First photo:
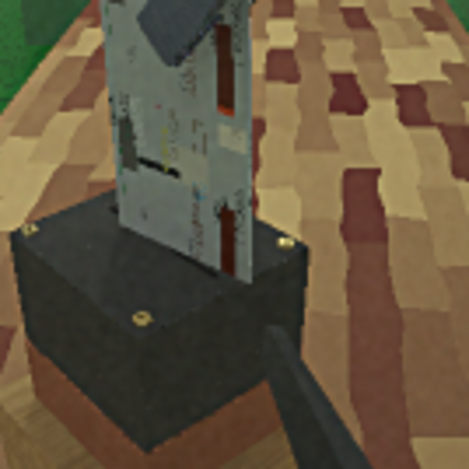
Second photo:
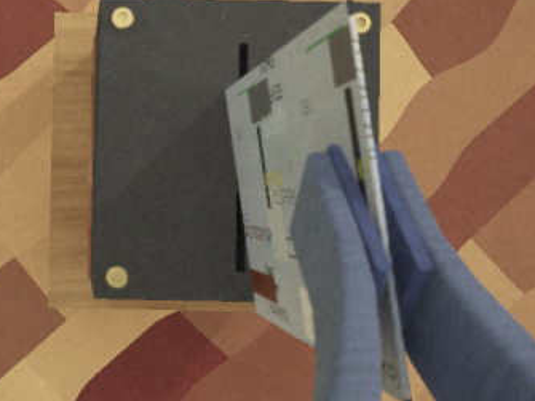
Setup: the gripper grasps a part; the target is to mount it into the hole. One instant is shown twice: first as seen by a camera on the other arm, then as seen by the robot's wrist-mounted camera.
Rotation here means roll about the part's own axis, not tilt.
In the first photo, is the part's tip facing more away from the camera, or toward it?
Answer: Away

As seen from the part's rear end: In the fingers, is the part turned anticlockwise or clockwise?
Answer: Anticlockwise
